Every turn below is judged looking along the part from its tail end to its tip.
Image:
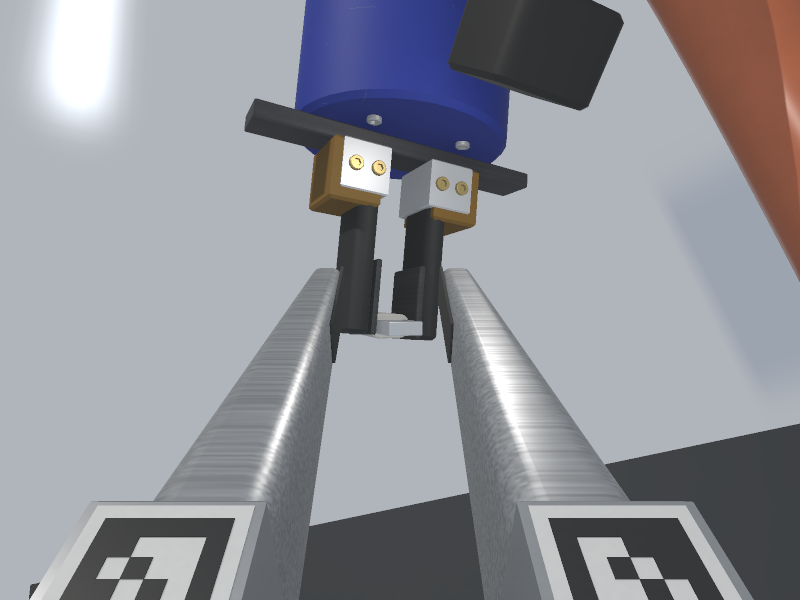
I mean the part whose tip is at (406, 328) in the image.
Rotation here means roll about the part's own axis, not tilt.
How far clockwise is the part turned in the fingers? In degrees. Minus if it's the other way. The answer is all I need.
+6
